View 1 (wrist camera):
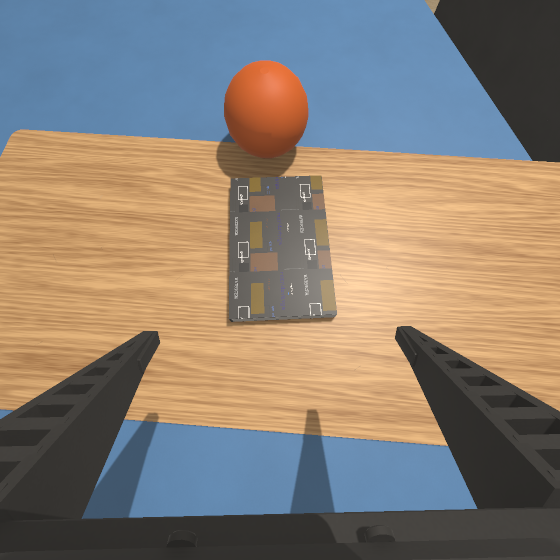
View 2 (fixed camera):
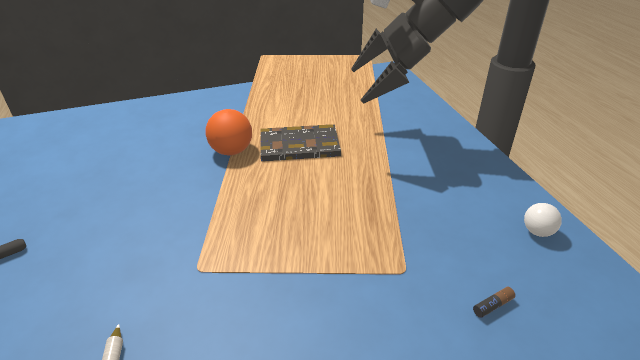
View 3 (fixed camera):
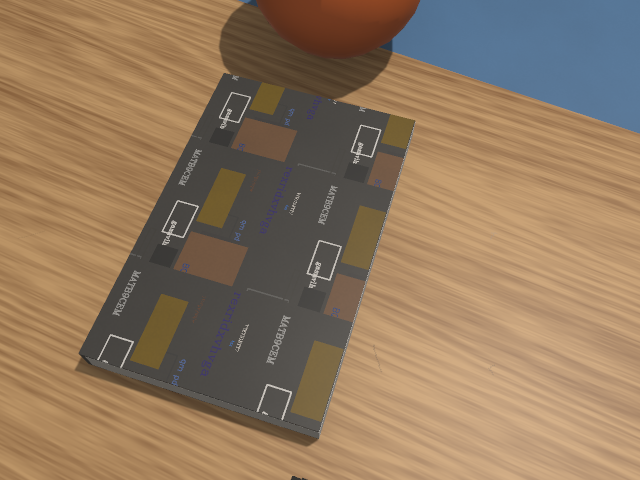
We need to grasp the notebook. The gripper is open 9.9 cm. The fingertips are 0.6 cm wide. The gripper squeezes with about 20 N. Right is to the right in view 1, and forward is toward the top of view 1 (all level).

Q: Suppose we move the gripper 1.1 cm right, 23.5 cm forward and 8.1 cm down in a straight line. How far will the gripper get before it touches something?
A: About 19.5 cm
